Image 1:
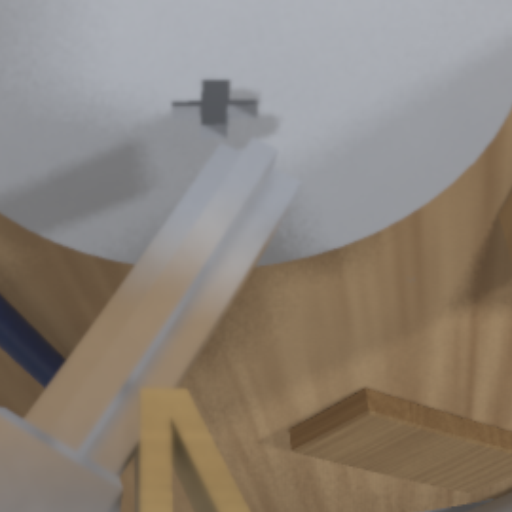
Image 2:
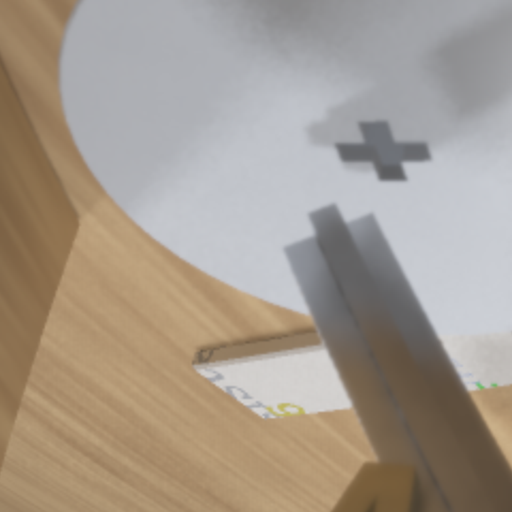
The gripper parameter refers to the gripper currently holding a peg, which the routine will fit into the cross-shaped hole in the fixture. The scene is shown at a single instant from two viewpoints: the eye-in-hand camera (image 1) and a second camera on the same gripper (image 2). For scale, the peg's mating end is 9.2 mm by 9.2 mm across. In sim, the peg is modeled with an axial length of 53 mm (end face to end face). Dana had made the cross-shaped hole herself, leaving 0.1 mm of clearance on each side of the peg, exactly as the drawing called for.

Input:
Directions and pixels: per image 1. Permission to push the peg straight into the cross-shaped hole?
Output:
No. Swing the peg's back end 31.0 deg to the right, pivoting on its tip. Roll it 5.1 deg anticlockwise, as seen from its back end. Move the peg 4.1 mm to the left and 0.7 mm away from the viewer. Then slide it straight in.

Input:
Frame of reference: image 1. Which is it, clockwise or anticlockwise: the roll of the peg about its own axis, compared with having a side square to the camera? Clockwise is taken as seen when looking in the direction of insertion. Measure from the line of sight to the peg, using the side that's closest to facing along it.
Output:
anticlockwise
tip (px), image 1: x=259, y=170
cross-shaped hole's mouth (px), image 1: x=215, y=110
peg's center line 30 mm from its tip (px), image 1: x=102, y=404
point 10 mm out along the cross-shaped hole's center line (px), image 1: x=220, y=180
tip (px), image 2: x=330, y=239
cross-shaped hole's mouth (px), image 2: x=383, y=152
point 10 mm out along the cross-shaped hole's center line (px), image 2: x=366, y=236
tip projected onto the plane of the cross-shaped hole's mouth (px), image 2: x=348, y=159
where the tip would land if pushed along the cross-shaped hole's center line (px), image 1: x=251, y=102

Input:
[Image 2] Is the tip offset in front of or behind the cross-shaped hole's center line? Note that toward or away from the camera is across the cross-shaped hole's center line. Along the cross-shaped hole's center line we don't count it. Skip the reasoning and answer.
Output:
behind
